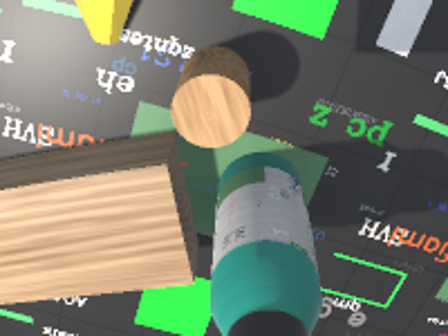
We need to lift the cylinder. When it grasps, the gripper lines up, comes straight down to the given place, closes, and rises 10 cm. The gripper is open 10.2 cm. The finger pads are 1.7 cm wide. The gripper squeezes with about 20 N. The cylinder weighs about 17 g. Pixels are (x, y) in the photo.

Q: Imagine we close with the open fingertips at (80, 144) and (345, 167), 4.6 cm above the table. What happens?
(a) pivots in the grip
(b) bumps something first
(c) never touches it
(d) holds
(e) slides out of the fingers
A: c
